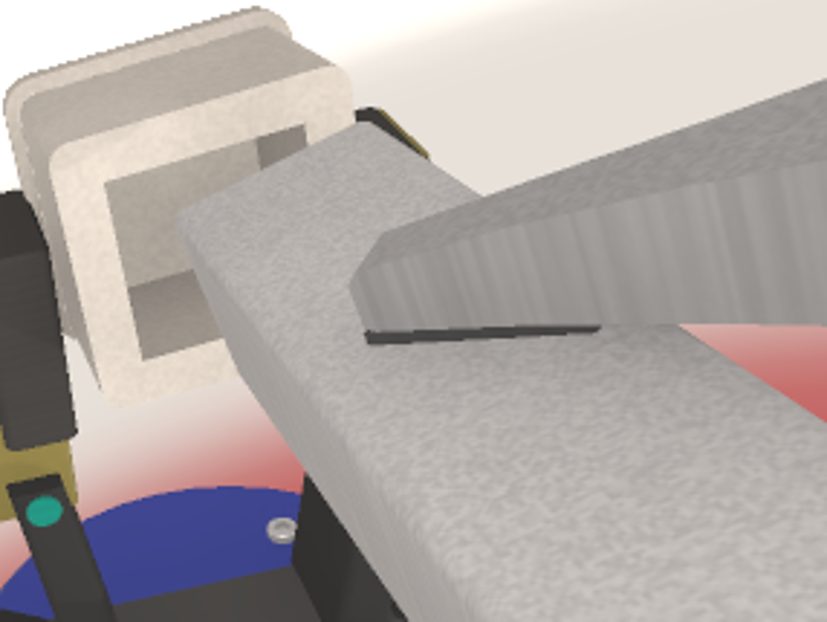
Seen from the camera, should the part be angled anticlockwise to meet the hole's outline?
No
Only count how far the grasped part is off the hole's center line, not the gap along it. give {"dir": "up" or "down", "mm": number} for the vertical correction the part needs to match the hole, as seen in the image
{"dir": "down", "mm": 3.0}
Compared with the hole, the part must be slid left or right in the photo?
Left
